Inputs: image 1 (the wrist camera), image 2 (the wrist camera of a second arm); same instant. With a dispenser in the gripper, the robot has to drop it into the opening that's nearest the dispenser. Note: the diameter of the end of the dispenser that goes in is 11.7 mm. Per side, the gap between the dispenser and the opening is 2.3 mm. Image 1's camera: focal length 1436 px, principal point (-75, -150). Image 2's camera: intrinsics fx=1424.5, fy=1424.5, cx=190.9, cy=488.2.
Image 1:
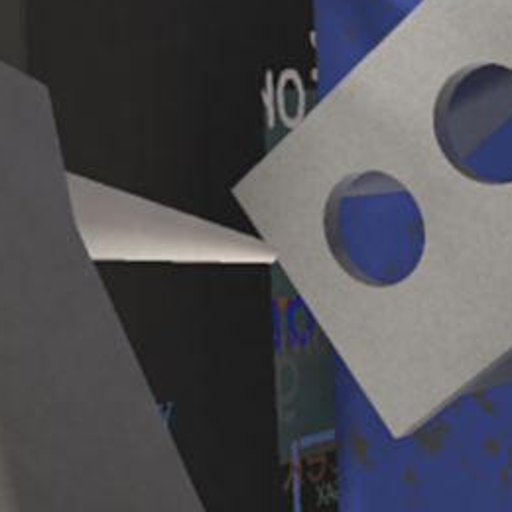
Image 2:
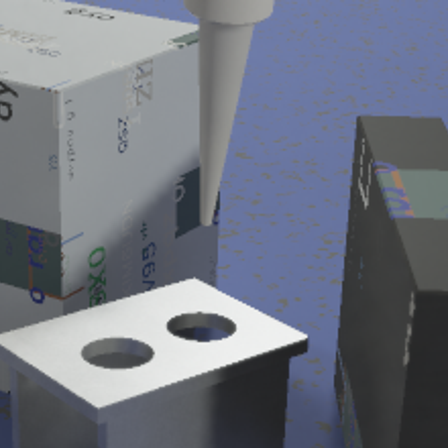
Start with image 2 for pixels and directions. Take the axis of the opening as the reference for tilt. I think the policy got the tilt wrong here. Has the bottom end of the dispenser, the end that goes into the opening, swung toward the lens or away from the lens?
away
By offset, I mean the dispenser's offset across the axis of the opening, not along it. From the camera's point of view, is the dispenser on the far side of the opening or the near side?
The far side
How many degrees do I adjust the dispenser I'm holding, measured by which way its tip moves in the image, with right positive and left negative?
3°
